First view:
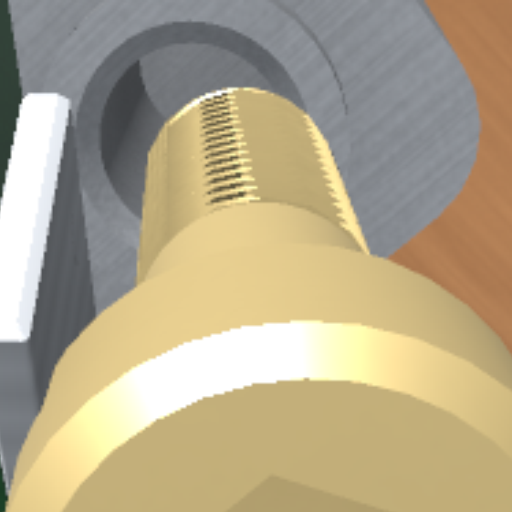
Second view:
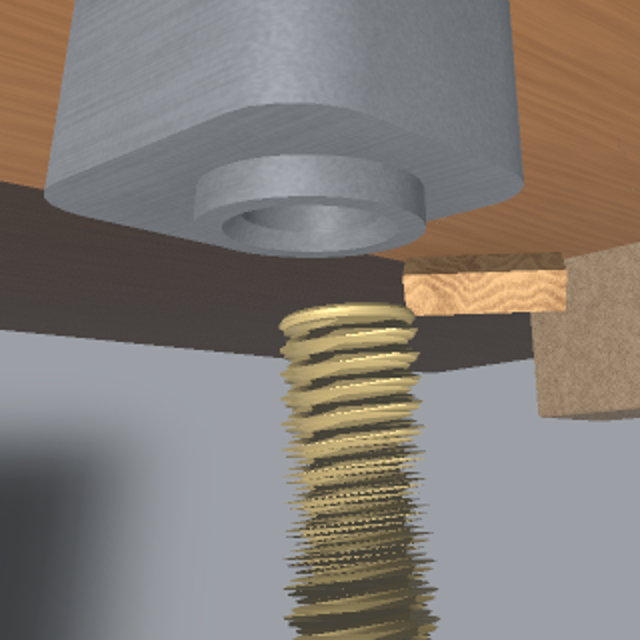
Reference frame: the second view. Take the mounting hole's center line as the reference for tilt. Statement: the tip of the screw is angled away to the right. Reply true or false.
false
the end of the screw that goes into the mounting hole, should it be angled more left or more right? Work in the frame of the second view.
right
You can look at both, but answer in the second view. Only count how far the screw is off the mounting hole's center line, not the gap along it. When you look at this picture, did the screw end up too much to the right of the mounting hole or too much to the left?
right
